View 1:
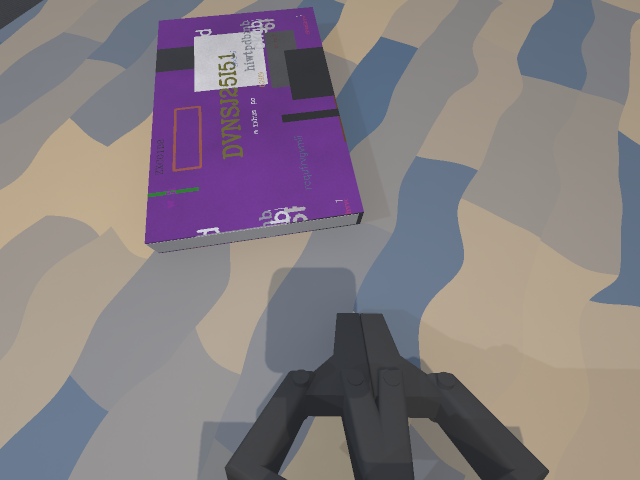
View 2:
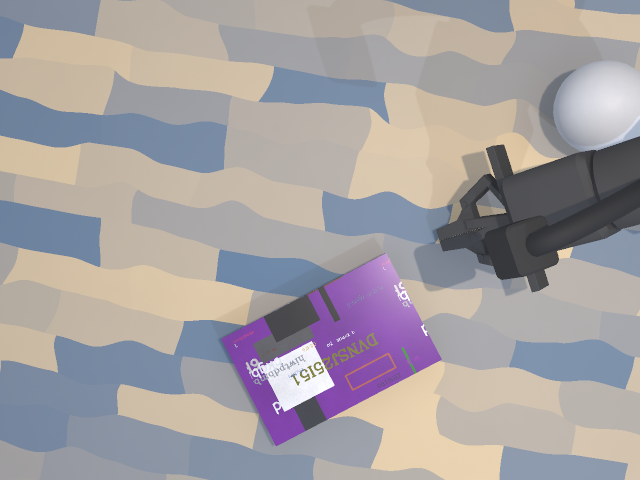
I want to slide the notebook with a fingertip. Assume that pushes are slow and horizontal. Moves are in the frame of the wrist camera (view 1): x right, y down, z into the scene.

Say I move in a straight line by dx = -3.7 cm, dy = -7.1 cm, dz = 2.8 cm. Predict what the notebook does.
It slides along with almost no turn.

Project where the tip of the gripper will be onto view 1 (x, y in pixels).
[273, 157]

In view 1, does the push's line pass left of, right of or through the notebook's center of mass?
Through it

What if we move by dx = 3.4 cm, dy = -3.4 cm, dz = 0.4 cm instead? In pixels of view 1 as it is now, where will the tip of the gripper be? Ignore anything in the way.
[443, 234]
